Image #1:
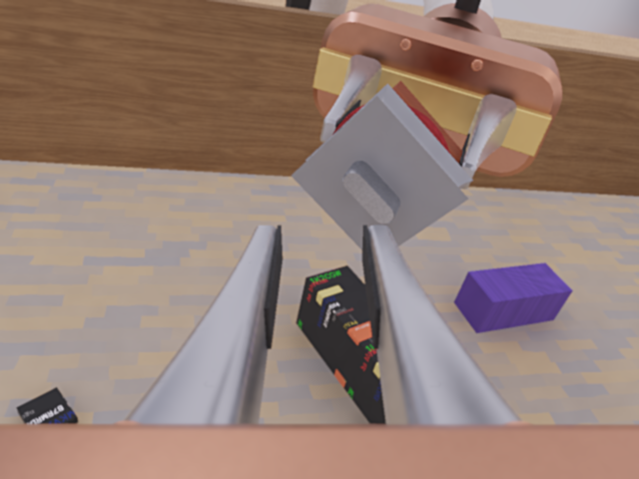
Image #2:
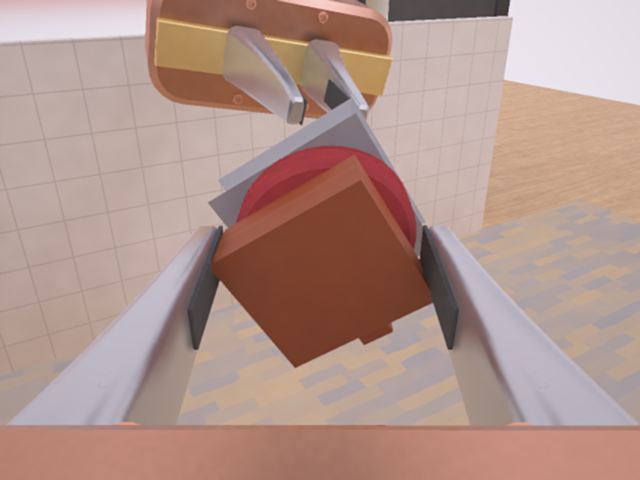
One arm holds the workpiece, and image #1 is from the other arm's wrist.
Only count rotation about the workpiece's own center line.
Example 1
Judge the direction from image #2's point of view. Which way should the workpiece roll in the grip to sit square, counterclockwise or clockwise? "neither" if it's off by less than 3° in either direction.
Clockwise
